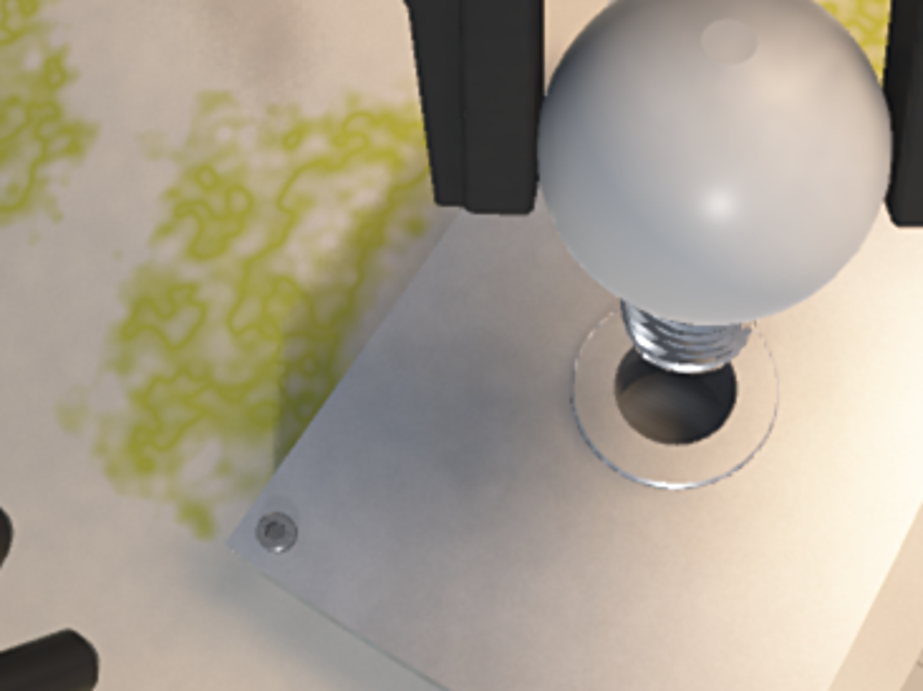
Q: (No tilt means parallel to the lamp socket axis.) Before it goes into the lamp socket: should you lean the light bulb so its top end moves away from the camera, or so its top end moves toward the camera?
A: toward
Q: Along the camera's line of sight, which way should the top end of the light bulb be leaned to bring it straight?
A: Toward the camera
